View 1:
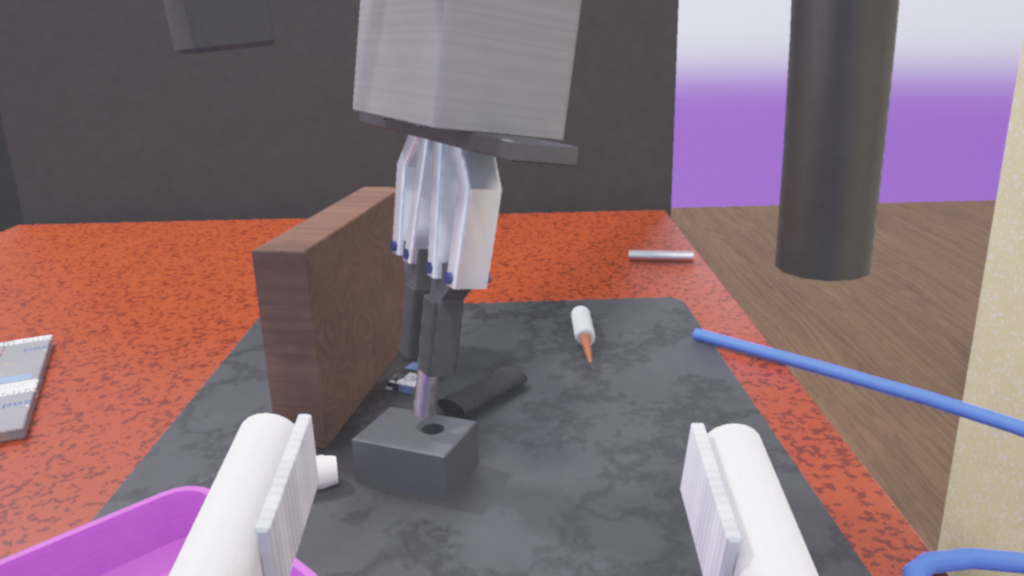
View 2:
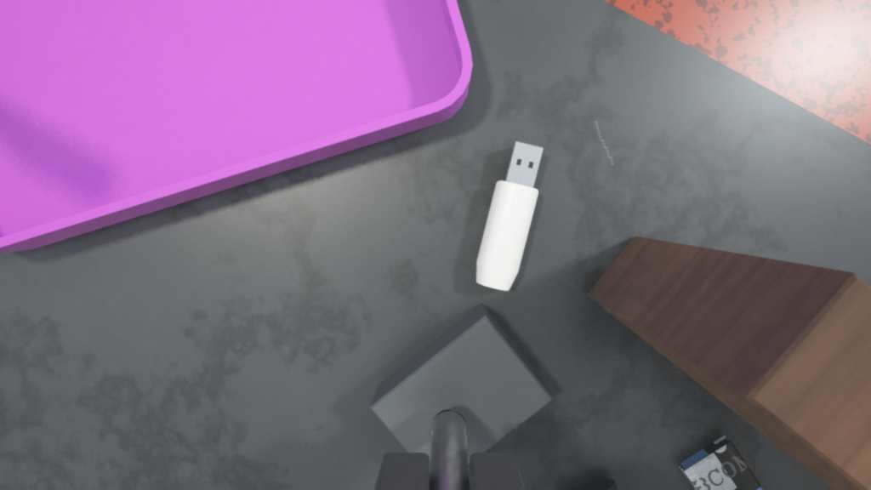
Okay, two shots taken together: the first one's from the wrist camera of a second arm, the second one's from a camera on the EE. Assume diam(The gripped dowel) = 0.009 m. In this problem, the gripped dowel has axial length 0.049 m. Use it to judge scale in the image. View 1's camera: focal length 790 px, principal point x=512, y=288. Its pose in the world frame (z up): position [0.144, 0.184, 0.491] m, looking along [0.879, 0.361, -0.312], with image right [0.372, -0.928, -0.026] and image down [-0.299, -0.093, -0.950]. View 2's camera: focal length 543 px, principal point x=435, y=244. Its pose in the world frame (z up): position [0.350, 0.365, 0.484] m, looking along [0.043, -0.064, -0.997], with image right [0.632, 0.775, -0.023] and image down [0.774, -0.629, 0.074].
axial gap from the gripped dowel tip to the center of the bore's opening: 8.2 mm
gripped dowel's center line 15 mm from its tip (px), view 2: x=449, y=462
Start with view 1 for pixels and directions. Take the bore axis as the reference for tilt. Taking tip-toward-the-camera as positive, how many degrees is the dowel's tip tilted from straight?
4 degrees
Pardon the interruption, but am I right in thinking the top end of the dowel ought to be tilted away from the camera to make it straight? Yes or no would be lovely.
No
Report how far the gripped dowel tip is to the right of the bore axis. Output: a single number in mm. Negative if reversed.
-3.0
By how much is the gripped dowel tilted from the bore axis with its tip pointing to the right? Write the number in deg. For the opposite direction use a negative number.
-9
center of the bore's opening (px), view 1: x=432, y=429
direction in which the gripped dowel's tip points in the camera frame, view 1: [-0.12, 0.97, 0.23]
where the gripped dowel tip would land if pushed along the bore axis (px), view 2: x=448, y=414
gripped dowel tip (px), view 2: x=448, y=426
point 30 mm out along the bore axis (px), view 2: x=449, y=480
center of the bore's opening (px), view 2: x=449, y=425
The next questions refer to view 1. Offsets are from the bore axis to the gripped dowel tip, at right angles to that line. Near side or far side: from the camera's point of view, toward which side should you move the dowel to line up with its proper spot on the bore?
Far side
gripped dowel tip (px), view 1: x=424, y=413
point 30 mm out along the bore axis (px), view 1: x=428, y=361
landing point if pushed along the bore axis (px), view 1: x=425, y=431
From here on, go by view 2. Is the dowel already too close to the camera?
Yes
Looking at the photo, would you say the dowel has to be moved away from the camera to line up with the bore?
Yes
